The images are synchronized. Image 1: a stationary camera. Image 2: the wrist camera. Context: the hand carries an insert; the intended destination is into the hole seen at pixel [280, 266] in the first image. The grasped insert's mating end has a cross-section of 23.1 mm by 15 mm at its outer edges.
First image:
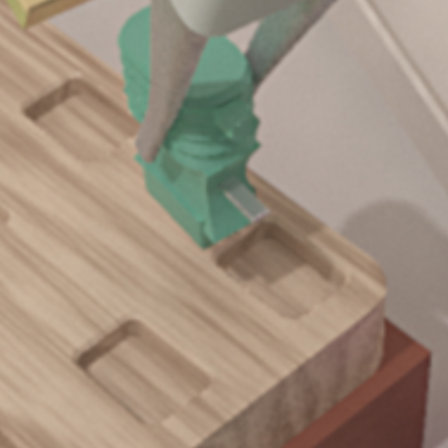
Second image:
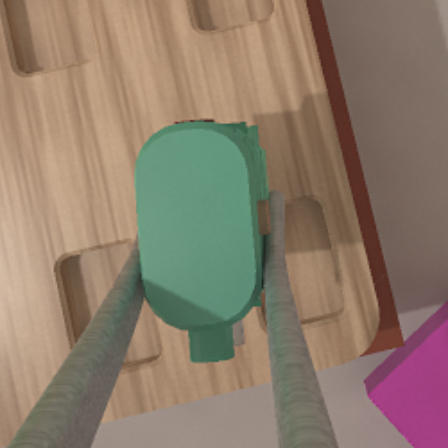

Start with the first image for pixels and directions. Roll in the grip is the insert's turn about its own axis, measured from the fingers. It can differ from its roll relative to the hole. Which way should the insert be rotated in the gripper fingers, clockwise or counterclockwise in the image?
Clockwise
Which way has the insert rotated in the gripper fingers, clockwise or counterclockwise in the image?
Counterclockwise
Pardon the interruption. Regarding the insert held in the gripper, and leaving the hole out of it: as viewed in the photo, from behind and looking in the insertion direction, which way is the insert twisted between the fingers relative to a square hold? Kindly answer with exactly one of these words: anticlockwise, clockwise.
anticlockwise
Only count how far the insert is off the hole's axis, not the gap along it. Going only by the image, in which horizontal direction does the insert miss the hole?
Leftward
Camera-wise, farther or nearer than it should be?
Farther
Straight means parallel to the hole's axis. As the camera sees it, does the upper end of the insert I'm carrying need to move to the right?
Yes
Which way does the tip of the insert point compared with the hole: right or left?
Right
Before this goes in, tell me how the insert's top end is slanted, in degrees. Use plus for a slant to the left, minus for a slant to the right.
+2°
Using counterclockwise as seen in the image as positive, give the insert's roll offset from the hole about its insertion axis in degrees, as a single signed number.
-8
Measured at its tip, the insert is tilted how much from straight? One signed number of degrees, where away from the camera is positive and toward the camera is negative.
+2°
